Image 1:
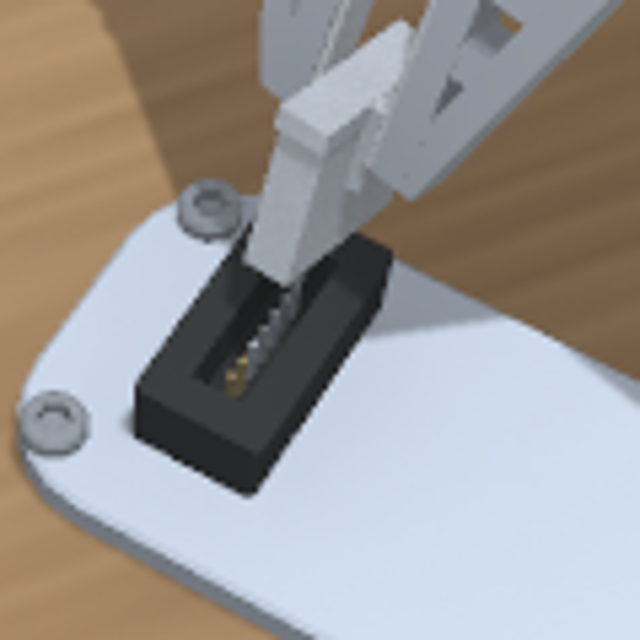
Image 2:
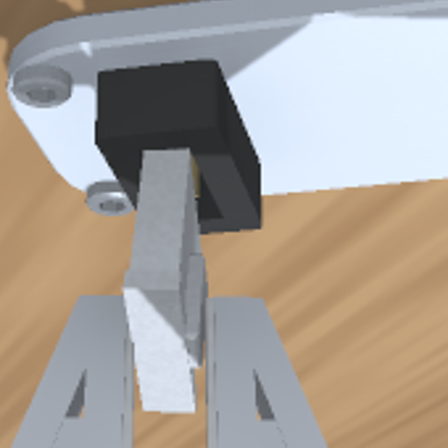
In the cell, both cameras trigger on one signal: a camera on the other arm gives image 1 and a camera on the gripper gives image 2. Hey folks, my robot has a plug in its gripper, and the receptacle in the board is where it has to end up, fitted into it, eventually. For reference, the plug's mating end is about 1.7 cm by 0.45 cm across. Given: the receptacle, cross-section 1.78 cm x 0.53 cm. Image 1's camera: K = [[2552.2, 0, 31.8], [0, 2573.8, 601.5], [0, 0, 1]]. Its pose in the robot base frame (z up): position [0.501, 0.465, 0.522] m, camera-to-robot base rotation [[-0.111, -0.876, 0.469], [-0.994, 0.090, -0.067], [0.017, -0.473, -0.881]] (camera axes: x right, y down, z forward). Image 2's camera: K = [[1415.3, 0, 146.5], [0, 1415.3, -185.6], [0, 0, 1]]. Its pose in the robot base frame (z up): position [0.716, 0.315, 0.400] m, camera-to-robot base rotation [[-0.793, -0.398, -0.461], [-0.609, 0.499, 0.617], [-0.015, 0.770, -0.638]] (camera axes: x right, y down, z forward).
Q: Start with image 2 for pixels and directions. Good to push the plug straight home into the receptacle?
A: Not yet. Swing the plug's tail end 4° right and 15° away from the camera, pivoting on its leading end. Twist it 8° counterclockwise, as seen from its tail end. Move the plug 0.9 mm right and 6.8 mm away from the camera. Then guide it straight in.
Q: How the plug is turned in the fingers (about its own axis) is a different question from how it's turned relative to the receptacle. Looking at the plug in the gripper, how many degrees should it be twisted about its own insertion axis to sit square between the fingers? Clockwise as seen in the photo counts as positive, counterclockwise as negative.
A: 5°
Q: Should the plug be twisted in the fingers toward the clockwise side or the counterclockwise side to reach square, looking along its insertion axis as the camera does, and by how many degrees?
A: the clockwise side, 5 degrees
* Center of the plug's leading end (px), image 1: [317, 233]
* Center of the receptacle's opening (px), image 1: [266, 318]
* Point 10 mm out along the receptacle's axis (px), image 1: [278, 251]
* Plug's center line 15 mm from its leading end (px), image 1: [359, 95]
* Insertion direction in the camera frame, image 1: [-0.02, 0.47, 0.88]
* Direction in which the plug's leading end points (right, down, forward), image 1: [-0.15, 0.66, 0.73]
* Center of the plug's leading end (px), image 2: [174, 205]
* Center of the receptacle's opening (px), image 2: [182, 186]
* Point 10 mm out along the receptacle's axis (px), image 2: [183, 277]
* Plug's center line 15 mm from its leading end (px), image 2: [162, 334]
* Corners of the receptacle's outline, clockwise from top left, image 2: [138, 152], [188, 147], [224, 218], [177, 222]
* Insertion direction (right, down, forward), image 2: [0.02, -0.77, 0.64]
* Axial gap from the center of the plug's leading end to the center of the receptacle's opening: 5.3 mm
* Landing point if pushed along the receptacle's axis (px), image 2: [174, 157]
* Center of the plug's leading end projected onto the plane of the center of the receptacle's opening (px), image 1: [310, 268]
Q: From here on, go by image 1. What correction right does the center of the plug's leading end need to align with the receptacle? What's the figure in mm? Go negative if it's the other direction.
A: -3.1
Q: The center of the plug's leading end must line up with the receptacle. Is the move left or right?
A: Left
